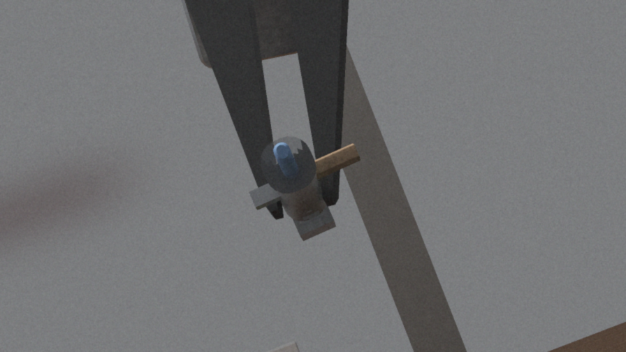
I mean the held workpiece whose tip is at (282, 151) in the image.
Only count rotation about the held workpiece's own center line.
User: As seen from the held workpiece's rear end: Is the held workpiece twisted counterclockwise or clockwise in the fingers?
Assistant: clockwise

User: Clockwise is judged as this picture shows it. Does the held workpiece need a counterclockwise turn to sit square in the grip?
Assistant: no

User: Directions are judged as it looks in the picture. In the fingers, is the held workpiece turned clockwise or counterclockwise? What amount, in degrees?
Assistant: 11° counterclockwise
